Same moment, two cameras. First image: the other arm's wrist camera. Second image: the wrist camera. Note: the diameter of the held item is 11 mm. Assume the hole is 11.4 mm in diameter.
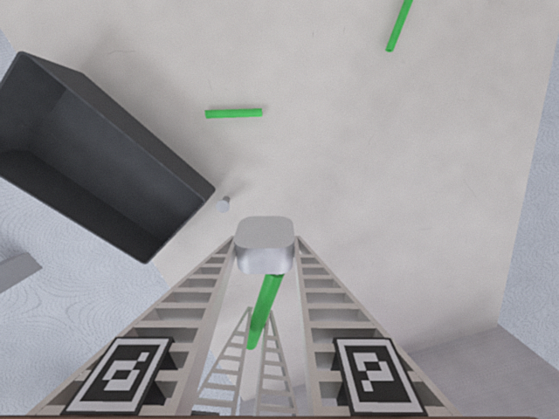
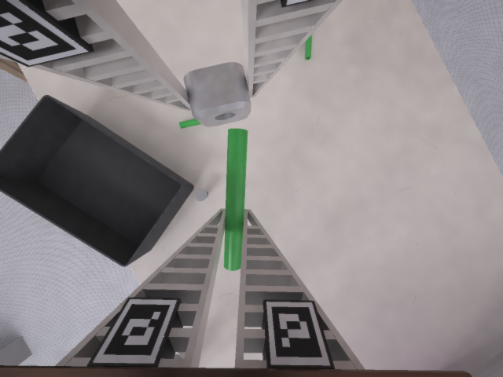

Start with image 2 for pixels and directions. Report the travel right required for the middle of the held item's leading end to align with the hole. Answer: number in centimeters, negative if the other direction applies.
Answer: -0.5

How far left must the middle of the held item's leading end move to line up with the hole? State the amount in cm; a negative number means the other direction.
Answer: +0.5

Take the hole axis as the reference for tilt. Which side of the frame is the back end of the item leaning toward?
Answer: Left

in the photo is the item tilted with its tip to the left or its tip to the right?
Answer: right

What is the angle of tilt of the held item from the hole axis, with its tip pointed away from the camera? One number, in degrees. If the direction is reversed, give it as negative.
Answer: +1
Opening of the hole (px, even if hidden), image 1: [267, 262]
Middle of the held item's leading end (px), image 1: [276, 270]
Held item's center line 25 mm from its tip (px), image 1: [266, 297]
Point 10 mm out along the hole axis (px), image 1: [267, 274]
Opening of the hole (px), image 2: [225, 116]
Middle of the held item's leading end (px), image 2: [237, 130]
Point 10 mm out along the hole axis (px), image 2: [229, 135]
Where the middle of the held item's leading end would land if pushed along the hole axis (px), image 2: [234, 115]
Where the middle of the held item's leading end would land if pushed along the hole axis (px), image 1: [275, 260]

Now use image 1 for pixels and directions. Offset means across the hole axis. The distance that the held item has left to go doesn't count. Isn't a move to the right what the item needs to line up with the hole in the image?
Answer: No
